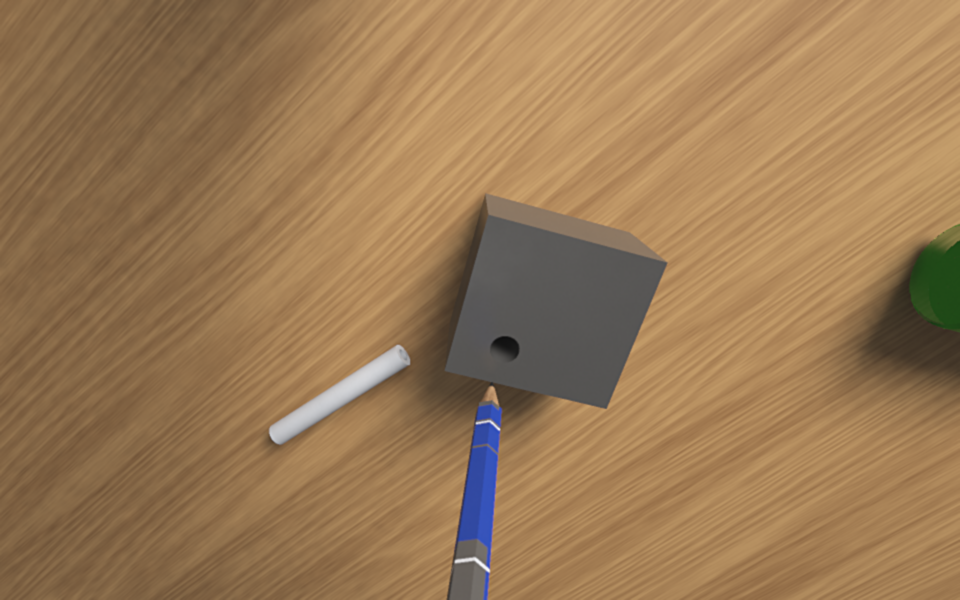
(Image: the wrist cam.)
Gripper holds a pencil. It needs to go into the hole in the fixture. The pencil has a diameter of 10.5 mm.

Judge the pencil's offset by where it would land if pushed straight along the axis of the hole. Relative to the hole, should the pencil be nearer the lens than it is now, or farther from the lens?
Nearer

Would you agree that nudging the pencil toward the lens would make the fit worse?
No

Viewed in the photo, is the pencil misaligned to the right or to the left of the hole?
Left

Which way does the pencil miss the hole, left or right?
left

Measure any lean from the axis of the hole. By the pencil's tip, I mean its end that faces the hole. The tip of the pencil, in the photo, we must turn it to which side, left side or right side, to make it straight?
left
